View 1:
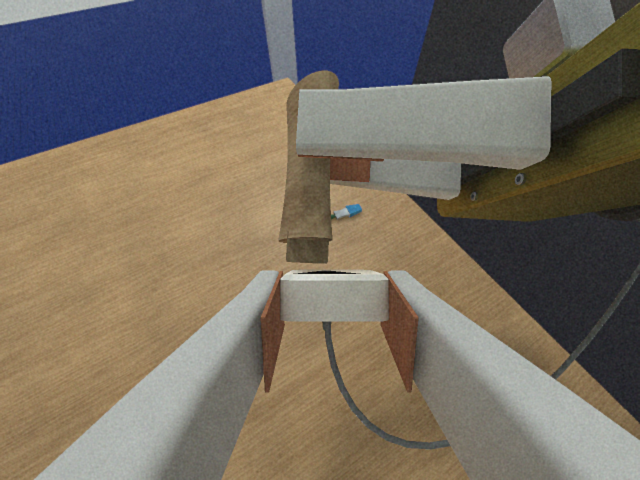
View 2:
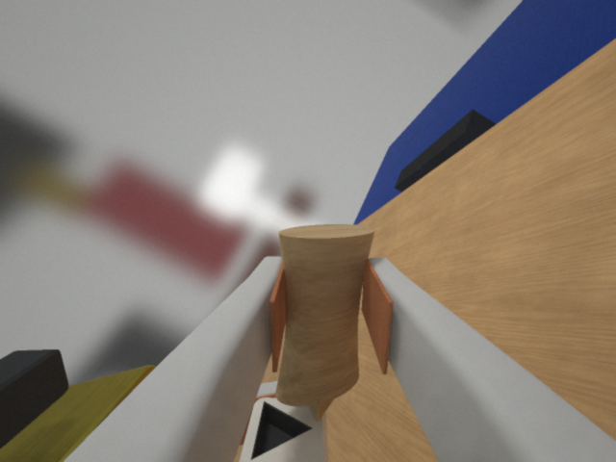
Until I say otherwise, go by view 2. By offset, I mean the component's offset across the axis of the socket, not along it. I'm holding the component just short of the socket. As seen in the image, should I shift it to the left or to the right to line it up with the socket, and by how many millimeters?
To the left, 18.5 mm
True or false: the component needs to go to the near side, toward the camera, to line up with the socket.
True
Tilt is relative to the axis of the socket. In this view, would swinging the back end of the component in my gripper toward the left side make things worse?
No
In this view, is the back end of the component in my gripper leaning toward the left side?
No
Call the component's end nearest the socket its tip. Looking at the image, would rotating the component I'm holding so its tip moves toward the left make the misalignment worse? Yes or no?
Yes
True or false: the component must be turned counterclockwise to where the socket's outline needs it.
False
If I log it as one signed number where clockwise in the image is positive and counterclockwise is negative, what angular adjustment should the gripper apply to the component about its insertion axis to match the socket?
27°
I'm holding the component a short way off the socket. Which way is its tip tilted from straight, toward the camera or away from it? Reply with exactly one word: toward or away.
away
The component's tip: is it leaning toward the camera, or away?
away
